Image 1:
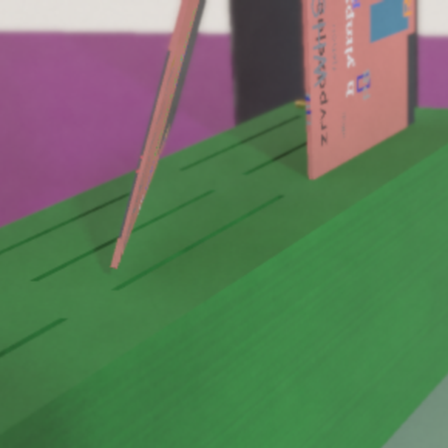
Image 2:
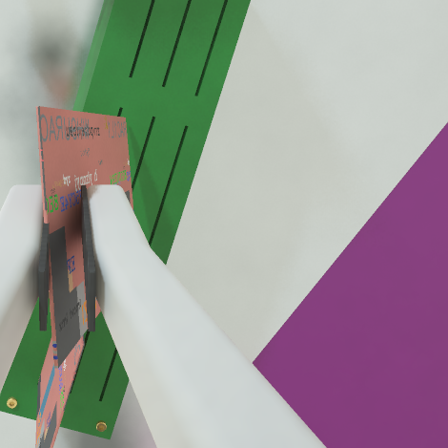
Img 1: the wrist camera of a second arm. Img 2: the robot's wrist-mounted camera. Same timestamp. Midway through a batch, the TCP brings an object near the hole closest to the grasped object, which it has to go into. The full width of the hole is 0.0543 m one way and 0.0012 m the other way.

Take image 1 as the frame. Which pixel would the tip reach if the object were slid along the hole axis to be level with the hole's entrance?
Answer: (149, 230)
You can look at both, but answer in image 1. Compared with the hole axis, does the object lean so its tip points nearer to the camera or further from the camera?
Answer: further
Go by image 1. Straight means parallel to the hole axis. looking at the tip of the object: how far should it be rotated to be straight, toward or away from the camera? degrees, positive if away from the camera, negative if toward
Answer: -15°
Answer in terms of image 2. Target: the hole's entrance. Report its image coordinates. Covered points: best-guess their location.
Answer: (134, 182)
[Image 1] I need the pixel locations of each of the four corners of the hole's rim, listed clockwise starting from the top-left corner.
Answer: (34, 278), (207, 191), (213, 192), (41, 279)
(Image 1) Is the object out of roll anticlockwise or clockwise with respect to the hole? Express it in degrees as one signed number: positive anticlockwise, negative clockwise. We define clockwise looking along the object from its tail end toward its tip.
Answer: 22
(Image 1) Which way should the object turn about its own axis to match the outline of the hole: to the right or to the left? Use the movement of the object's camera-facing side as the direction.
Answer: left
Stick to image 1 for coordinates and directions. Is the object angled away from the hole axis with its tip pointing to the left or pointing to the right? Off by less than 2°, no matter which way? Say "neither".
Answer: left
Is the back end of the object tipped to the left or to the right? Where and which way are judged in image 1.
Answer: right
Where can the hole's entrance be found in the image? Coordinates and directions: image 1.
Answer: (133, 230)
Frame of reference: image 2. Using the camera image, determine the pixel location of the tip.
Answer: (130, 188)
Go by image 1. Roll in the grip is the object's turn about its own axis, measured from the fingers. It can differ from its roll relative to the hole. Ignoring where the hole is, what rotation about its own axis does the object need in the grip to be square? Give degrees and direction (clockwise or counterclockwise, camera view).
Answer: 4° clockwise
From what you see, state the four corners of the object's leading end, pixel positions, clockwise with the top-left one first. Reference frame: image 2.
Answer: (123, 121), (126, 121), (137, 256), (135, 256)
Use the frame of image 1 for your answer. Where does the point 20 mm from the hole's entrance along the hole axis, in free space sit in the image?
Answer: (121, 102)
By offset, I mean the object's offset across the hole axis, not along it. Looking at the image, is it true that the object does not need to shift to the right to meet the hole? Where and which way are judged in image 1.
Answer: Yes
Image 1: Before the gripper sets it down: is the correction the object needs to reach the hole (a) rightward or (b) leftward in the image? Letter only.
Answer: b
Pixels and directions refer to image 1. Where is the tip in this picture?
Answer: (145, 185)
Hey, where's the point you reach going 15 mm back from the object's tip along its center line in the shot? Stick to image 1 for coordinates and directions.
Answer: (169, 98)
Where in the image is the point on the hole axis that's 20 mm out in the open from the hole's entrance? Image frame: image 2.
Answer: (144, 197)
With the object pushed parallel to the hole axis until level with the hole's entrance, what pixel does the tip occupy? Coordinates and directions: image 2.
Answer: (127, 183)
